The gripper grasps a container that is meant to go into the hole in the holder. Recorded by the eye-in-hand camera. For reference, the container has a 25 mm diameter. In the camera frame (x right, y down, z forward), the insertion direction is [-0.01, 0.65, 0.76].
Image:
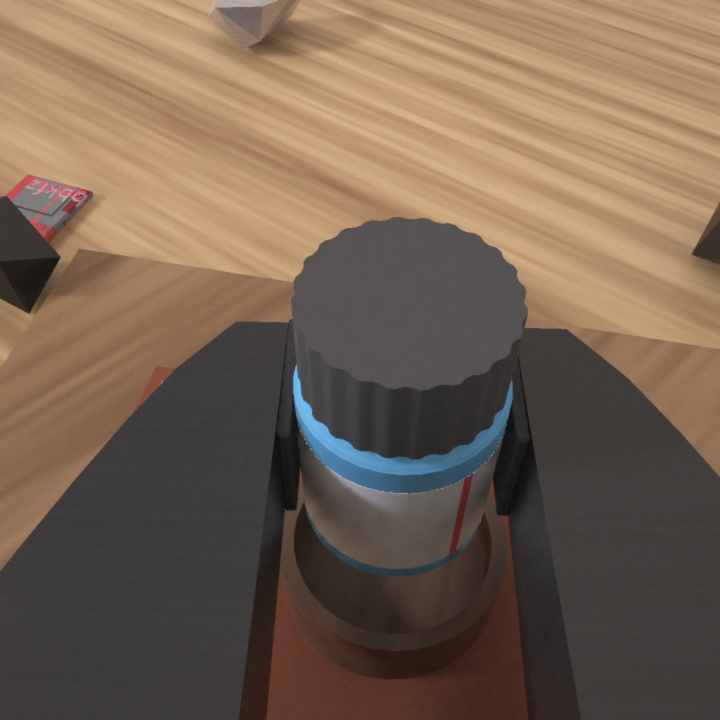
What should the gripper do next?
It's lined up and straight, so slide it straight in.

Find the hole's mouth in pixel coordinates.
(392, 537)

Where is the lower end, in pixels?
(393, 498)

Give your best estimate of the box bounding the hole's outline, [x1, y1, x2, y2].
[294, 454, 491, 633]

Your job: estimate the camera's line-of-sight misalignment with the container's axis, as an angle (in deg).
29 degrees

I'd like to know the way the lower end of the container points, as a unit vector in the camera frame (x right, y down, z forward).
[-0.01, 0.63, 0.78]

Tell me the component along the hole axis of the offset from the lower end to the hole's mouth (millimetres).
9.6 mm

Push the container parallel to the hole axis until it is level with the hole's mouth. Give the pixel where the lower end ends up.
(391, 531)

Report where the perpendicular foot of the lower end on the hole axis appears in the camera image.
(395, 504)
